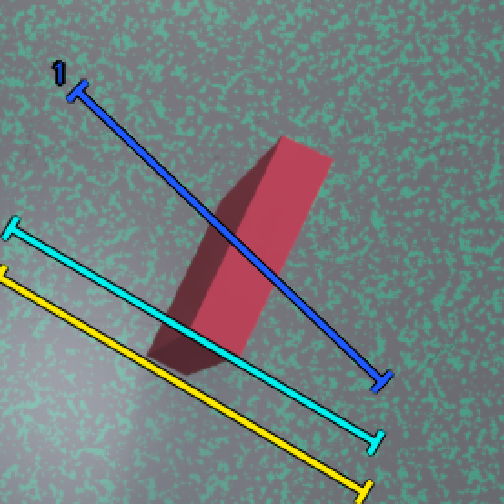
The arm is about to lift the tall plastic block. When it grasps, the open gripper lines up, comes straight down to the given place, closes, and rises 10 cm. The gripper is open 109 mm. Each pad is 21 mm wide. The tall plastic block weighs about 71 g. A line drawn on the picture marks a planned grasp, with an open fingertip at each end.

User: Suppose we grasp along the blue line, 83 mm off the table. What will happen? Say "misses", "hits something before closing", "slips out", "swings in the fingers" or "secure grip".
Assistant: secure grip
